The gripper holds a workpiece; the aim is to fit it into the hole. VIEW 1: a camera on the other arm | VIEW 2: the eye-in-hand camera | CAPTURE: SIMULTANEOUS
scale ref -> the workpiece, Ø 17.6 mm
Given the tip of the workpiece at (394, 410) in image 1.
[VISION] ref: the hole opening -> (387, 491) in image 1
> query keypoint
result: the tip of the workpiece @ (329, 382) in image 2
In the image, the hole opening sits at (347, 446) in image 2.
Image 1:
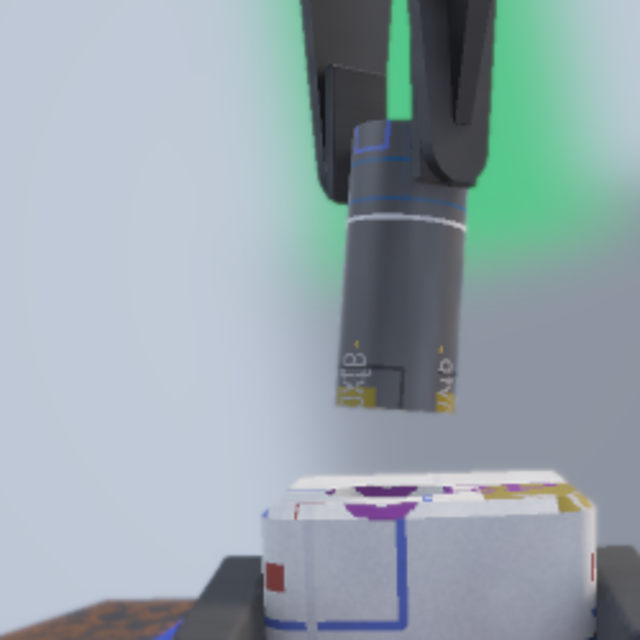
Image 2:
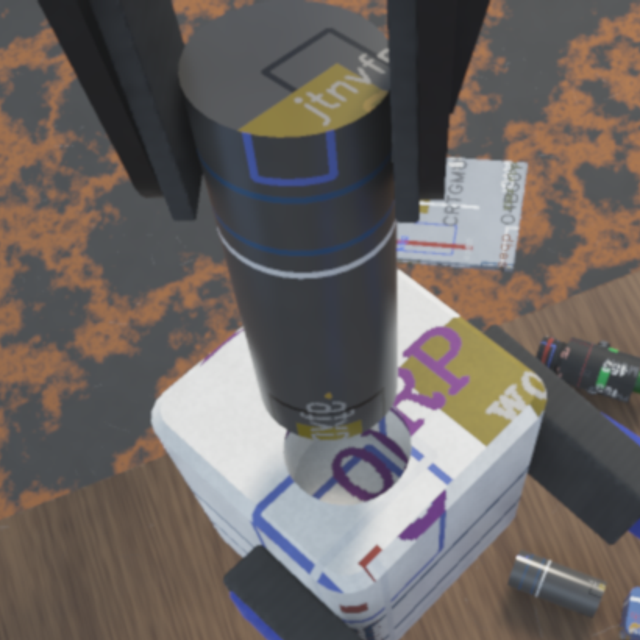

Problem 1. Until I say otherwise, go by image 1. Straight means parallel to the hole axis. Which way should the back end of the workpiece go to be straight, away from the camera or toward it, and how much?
Toward the camera, 3 degrees.
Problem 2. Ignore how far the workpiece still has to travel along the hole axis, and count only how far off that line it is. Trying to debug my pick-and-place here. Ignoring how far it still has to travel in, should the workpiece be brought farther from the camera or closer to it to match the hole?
Closer
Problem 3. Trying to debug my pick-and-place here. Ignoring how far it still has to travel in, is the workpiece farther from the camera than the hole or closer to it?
Farther
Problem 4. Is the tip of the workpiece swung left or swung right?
It's swung left.
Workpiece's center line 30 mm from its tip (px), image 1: (407, 205)
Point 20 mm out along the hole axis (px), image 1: (384, 350)
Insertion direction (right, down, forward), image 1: [0.03, 0.99, -0.10]
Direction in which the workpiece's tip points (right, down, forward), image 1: [-0.06, 0.99, -0.15]
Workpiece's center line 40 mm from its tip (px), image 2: (289, 72)
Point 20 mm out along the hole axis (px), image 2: (332, 363)
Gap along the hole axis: 11.3 mm
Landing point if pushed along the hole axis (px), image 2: (337, 427)
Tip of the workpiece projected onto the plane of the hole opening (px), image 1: (396, 488)
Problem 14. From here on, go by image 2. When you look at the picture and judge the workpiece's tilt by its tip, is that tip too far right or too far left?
The tip is too far left.
